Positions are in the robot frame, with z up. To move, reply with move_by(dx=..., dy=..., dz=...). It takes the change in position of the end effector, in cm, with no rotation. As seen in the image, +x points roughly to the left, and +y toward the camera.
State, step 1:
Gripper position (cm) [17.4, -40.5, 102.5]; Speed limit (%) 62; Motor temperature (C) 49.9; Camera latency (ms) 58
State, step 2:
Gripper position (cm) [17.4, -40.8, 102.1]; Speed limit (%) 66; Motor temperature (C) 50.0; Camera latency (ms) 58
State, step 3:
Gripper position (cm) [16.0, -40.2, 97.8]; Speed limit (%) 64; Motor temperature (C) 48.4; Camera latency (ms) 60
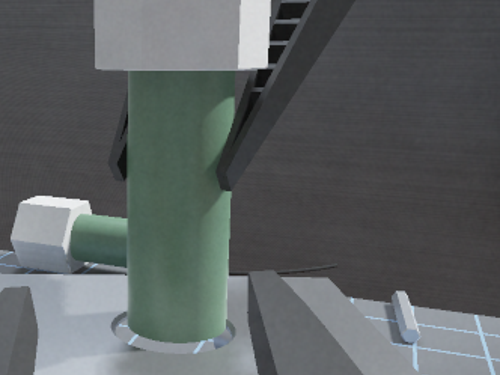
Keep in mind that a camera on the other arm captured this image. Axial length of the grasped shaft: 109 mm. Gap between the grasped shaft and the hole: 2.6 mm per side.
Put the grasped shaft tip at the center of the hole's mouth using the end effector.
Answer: move_by(dx=0.1, dy=0.2, dz=0.0)
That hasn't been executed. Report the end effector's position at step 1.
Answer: [17.4, -40.5, 102.5]
